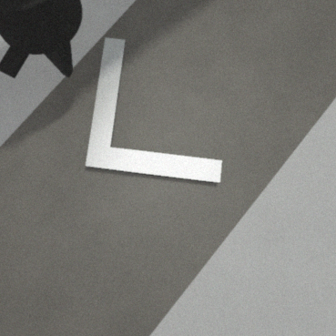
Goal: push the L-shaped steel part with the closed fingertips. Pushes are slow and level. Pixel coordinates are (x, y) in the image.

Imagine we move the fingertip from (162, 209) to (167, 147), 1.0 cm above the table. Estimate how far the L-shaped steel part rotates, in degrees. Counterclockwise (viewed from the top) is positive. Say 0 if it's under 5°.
15

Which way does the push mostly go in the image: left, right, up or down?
up
